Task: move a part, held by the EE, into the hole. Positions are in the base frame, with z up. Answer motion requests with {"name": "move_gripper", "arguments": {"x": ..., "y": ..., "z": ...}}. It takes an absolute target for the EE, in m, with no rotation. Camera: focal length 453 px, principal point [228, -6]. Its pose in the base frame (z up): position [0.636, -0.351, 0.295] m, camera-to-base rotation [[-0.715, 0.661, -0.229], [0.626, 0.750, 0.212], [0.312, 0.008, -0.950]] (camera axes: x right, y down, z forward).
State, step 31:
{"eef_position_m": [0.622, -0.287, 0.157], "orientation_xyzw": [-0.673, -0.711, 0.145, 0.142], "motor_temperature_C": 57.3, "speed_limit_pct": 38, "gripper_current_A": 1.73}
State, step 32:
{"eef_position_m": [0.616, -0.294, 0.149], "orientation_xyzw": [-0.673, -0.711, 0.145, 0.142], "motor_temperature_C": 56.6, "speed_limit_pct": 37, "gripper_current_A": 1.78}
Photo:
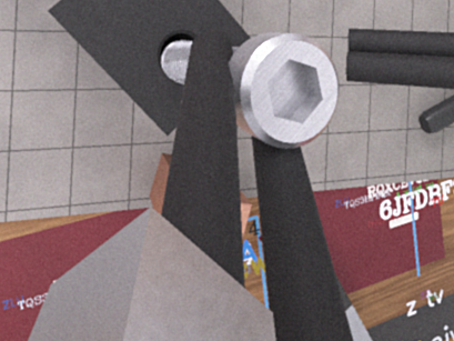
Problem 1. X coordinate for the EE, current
0.616

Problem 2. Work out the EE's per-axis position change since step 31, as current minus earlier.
[-0.006, -0.007, -0.008]

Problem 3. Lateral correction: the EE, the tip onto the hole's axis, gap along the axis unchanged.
{"name": "move_gripper", "arguments": {"x": 0.613, "y": -0.294, "z": 0.149}}
